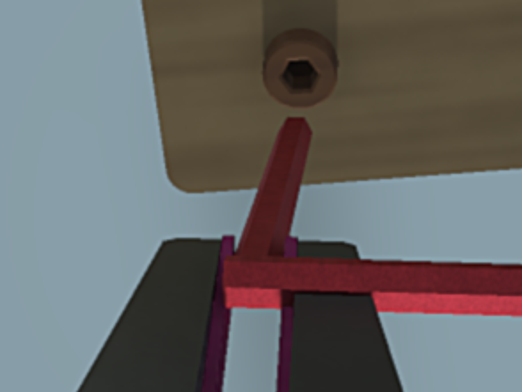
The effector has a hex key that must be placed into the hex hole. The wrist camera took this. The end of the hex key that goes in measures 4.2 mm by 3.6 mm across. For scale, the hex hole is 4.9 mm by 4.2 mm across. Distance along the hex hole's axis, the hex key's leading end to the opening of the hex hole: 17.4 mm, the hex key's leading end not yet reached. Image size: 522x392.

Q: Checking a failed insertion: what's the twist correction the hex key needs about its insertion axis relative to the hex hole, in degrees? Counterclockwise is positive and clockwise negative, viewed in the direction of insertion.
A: 6°
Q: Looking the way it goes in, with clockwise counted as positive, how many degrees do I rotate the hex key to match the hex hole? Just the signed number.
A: -6
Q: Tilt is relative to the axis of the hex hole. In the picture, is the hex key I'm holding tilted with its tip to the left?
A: No
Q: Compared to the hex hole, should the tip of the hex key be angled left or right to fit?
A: Left.
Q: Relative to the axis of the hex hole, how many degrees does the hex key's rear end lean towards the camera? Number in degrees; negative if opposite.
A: 16
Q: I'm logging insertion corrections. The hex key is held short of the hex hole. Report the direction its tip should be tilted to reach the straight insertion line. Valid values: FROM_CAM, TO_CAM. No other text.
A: TO_CAM
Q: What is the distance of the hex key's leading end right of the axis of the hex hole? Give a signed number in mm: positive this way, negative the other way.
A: -0.1
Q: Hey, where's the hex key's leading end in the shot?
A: (295, 131)
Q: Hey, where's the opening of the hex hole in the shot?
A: (299, 75)
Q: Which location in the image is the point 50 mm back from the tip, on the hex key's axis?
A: (273, 207)
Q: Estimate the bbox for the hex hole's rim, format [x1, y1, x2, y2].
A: [282, 60, 317, 91]
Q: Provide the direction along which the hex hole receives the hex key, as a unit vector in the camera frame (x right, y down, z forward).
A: [0.00, -0.45, 0.89]
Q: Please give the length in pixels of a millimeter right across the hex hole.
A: 7.6
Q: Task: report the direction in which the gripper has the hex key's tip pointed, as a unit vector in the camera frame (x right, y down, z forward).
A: [0.02, -0.19, 0.98]
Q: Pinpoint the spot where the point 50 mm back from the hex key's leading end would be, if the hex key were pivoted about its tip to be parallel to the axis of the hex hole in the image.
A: (282, 343)
